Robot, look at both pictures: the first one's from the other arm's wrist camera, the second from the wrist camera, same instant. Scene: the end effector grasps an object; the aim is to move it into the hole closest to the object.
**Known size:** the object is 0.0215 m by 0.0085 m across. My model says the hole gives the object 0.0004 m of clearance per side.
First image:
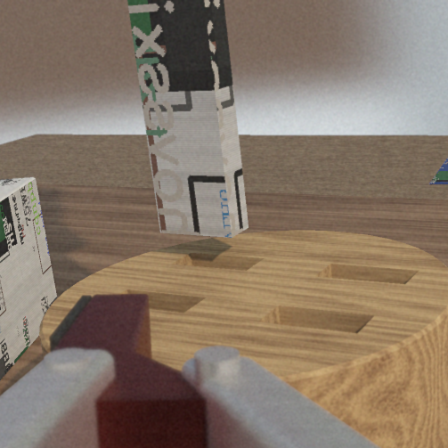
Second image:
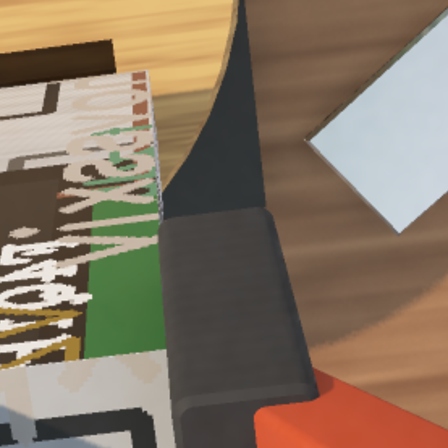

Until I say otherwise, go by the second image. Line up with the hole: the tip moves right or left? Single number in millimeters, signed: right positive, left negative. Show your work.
Tip at (65, 114), hole at (29, 86)
Gap along the axis ≈ 7.3 mm
Pushed straight in, it lands at (67, 99)
Its miss has a component of 37.5 px right
Scale that way ≈ 7.92 px/mm
Offset = 37.5 / 7.92 = 4.7 mm
Answer: -4.7

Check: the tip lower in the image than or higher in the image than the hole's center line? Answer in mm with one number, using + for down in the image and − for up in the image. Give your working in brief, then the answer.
Tip at (65, 114), hole at (29, 86)
Gap along the axis ≈ 7.3 mm
Pushed straight in, it lands at (67, 99)
Its miss has a component of 13.4 px down in the image
Scale that way ≈ 7.73 px/mm
Offset = 13.4 / 7.73 = 1.7 mm
Answer: 1.7

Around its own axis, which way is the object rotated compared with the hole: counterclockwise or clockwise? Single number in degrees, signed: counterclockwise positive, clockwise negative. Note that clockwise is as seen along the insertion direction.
0

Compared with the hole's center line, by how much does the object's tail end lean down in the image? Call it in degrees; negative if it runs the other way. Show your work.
Tip at (65, 114)
50 mm back along its center line: (45, 253)
If it were straight, that would be at (46, 255)
The difference has a component of 1.3 px up in the image
At about 10.3 px/mm, that's 1.3 / 10.3 = 0.1 mm
Its tail end leans asin(0.1 / 50) = 0° that way
Answer: 0

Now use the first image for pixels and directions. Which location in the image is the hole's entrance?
(217, 261)

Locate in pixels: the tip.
(204, 230)

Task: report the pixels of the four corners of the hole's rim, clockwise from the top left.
(171, 264), (190, 252), (264, 258), (246, 270)

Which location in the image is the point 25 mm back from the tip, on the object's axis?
(192, 134)

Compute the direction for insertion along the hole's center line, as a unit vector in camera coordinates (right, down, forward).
[0.09, 0.95, 0.30]

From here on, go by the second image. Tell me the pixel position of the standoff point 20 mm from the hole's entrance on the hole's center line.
(19, 128)

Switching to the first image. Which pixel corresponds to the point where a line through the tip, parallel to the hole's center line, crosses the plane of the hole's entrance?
(207, 257)

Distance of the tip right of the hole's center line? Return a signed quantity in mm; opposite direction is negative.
-2.4

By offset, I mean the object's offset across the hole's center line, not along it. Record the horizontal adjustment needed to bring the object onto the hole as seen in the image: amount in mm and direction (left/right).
2.4 mm right
